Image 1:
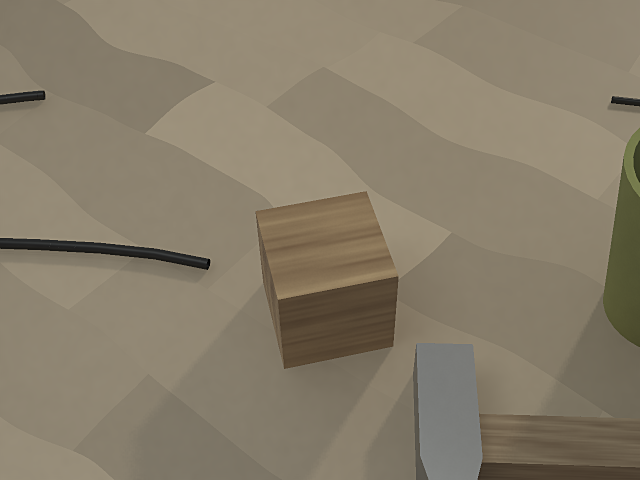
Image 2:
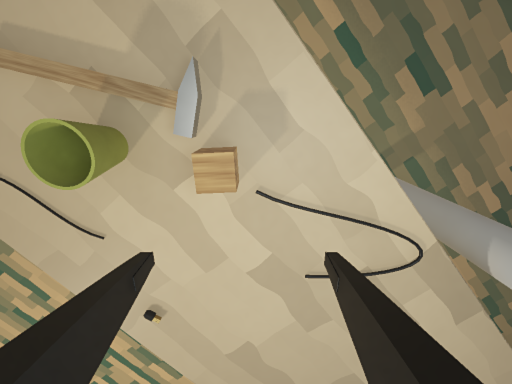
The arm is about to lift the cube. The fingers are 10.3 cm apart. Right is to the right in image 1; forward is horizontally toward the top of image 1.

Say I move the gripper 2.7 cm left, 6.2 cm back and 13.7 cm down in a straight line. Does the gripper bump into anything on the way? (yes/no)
no
